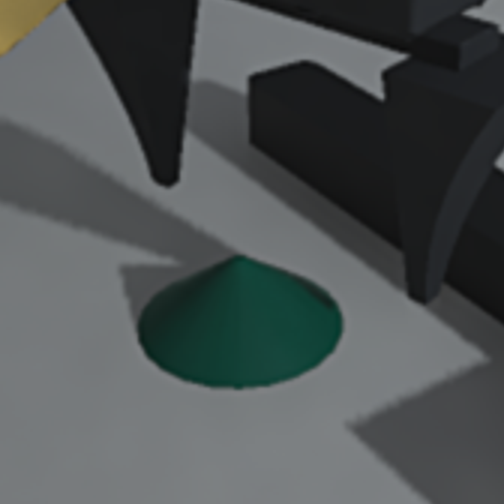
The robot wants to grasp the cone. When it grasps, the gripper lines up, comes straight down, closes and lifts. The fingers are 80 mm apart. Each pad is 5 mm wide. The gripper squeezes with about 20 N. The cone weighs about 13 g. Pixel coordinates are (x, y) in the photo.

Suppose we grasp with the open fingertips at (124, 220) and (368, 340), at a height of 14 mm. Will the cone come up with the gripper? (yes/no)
no
